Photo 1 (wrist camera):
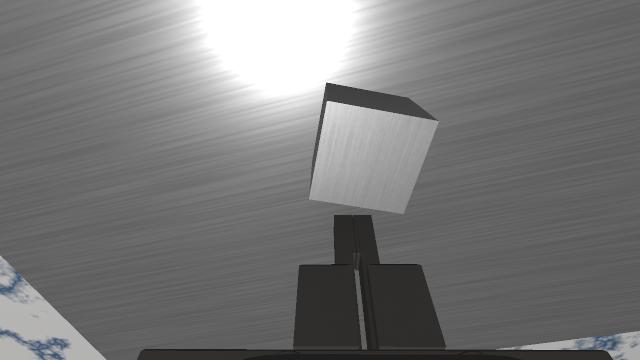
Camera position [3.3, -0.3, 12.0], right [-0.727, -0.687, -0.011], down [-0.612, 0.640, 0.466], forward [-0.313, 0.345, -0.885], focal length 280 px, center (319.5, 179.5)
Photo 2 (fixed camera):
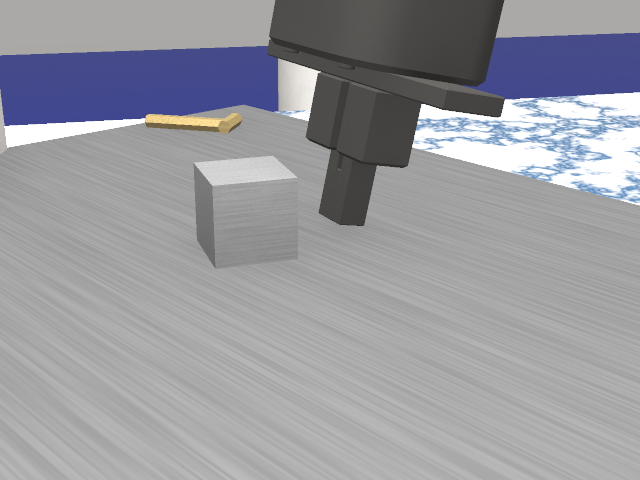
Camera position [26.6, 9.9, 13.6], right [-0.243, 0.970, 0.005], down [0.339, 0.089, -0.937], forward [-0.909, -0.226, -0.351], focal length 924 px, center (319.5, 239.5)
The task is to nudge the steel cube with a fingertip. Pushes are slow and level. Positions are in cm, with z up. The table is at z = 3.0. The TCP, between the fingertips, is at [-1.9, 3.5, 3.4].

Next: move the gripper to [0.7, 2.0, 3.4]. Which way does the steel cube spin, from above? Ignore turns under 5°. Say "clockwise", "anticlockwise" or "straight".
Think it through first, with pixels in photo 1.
The push goes from [351, 223] to [331, 150].
In photo 1, it goes mostly up.
The center of mass is at [362, 144]. Projected to the push's height, it's at [359, 134].
The push's line passes left of the center of mass.
Pushing up, left of the center of mass, turns it clockwise.
Answer: clockwise
